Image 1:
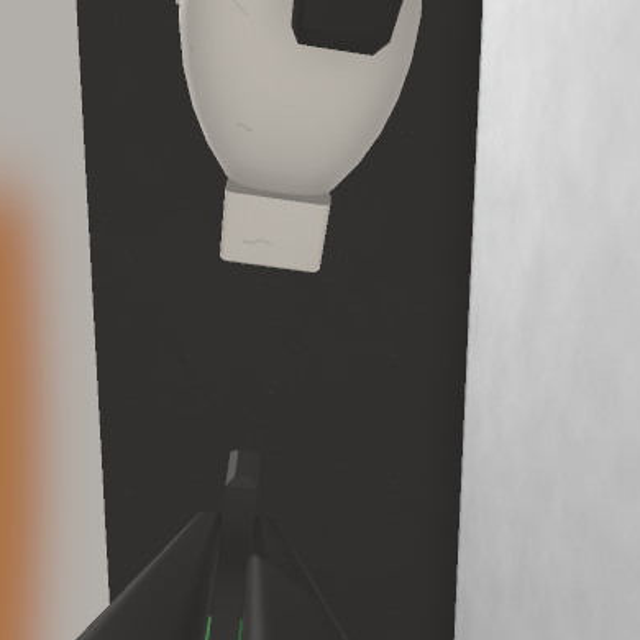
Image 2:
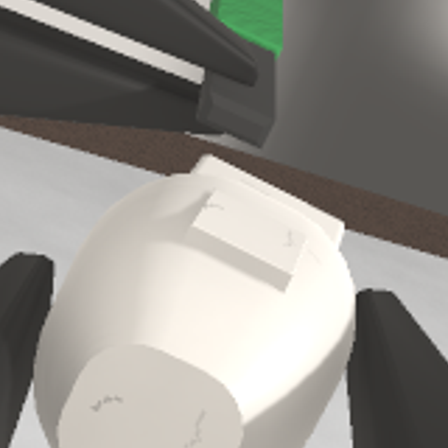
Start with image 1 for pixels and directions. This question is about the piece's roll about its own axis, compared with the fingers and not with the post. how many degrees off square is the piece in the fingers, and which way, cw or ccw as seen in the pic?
18° cw

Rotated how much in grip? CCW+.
-18°

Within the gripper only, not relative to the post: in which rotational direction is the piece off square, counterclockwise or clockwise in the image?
Clockwise

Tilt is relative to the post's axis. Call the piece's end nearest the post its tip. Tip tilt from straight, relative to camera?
10° away from the camera.

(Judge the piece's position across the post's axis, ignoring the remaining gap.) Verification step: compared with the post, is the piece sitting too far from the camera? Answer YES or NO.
YES

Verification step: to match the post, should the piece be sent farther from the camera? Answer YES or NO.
NO
